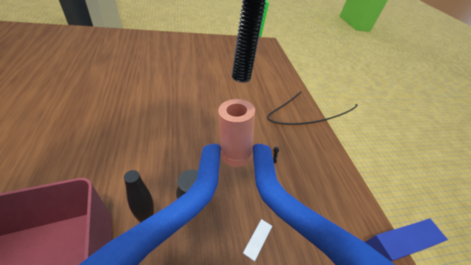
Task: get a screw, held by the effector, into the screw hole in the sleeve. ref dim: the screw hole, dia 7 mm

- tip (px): [241, 77]
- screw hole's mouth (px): [236, 109]
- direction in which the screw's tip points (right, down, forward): [-0.14, 0.73, 0.67]
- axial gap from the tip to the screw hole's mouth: 11.8 mm
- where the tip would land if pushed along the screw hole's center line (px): [240, 109]
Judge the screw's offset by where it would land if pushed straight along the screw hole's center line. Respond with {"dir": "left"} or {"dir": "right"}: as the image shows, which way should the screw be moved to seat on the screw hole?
{"dir": "left"}
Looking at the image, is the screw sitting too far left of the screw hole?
No
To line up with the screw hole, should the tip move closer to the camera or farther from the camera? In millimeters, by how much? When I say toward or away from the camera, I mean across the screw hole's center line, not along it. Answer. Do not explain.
closer, 0.5 mm
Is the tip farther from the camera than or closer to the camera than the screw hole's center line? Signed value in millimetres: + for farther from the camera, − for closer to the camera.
0.5
